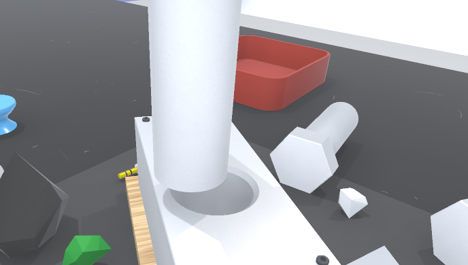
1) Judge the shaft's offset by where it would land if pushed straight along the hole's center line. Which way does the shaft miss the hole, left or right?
left
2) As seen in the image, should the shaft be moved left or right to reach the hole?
Right
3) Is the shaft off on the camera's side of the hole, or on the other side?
the camera's side
